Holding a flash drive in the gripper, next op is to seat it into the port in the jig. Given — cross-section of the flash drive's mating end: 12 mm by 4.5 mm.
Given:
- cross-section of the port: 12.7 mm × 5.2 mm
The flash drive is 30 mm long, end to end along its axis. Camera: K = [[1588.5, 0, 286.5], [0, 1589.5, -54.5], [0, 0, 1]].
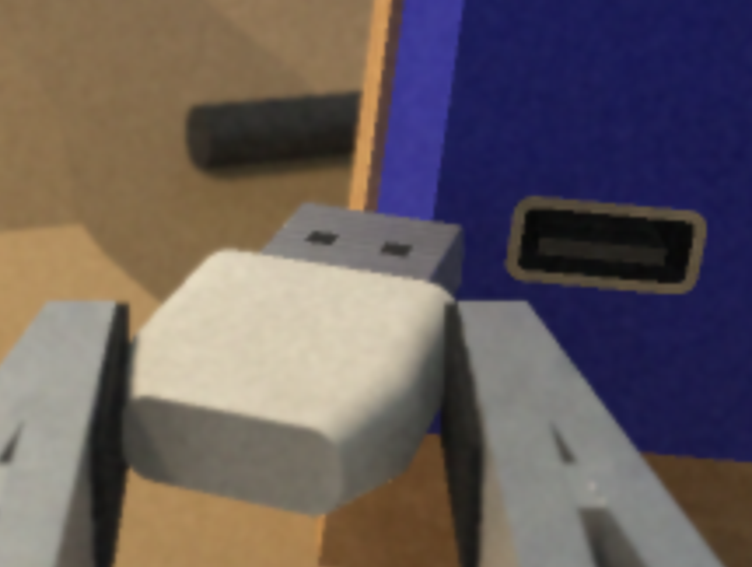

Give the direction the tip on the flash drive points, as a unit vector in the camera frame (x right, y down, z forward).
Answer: [0.34, -0.22, 0.92]

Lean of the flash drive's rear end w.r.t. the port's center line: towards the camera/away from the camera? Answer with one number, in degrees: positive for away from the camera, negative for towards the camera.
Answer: -9

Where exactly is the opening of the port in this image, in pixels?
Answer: (605, 245)

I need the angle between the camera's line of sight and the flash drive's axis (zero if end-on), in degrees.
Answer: 29

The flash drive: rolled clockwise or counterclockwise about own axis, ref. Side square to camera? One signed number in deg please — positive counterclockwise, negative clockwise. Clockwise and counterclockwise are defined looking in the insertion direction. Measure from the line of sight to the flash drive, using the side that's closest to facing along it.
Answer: 31

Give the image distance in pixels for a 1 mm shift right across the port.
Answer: 13.6

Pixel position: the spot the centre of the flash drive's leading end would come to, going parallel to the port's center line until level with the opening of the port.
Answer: (378, 218)

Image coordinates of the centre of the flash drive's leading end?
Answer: (381, 241)

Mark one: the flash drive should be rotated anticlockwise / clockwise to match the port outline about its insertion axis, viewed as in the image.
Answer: clockwise

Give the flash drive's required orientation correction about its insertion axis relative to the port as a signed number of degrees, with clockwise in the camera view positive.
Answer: 6°

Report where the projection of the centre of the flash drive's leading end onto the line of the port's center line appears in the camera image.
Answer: (615, 269)

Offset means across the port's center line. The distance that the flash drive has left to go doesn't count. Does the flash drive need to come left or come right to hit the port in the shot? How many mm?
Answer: Right, 15.7 mm

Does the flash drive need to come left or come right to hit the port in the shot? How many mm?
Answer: Right, 15.7 mm

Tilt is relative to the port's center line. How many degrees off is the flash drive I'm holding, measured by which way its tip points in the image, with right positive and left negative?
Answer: 18°

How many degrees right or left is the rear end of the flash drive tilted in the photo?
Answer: 18° left.

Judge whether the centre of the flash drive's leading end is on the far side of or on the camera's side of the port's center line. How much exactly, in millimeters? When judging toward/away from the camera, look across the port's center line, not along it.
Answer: 6.8 mm to the camera's side

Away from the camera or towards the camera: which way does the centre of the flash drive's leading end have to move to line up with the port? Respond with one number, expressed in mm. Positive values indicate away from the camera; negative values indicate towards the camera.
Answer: 6.8

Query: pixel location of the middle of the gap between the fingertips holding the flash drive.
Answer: (286, 370)
